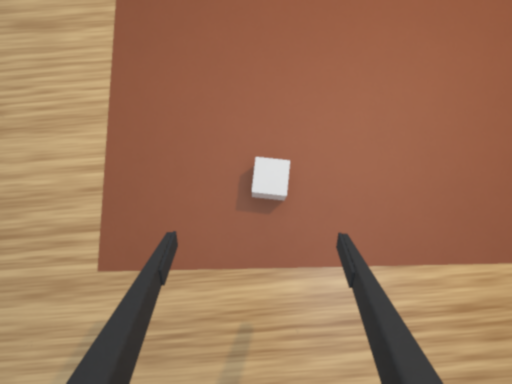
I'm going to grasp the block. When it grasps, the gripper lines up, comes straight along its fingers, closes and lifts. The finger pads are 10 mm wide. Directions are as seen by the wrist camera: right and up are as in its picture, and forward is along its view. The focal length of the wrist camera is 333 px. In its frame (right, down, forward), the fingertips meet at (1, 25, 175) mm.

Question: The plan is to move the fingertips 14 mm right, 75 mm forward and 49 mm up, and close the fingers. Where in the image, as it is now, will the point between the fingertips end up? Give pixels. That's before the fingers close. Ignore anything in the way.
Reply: (274, 159)

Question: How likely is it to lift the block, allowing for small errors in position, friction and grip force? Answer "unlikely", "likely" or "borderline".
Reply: likely

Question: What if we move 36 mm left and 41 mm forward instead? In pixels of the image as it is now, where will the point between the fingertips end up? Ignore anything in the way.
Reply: (201, 229)

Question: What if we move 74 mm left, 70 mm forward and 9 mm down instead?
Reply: (156, 237)

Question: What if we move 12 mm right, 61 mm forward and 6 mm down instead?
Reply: (274, 234)

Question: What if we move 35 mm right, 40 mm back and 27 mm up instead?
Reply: (342, 186)
